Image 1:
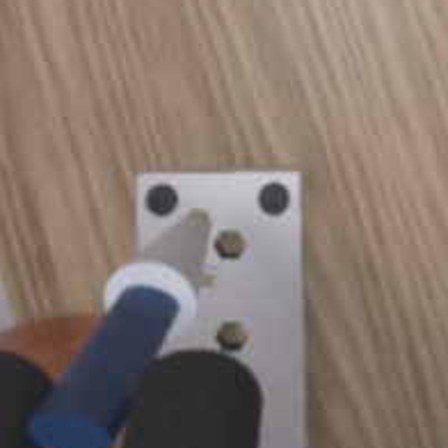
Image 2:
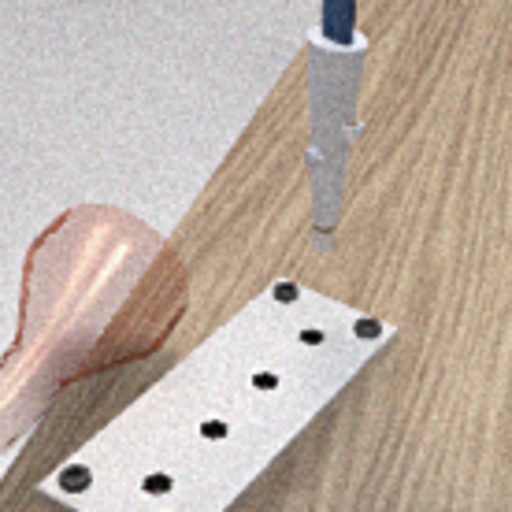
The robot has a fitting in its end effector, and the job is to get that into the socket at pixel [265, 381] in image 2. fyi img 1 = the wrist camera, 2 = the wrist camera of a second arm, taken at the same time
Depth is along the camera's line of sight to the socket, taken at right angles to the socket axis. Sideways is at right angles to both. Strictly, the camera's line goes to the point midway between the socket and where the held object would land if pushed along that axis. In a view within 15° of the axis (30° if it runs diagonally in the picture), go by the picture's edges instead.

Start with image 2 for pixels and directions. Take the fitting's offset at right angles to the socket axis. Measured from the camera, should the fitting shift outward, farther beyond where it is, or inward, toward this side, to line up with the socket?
Inward

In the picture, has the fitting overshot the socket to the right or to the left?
It has overshot to the right.

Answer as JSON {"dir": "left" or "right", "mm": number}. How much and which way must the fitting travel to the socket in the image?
{"dir": "left", "mm": 11.3}

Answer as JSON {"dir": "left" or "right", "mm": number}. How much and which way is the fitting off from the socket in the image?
{"dir": "right", "mm": 11.3}

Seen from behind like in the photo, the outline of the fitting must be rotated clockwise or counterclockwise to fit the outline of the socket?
counterclockwise

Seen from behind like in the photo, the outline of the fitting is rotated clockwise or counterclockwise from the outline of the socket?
clockwise
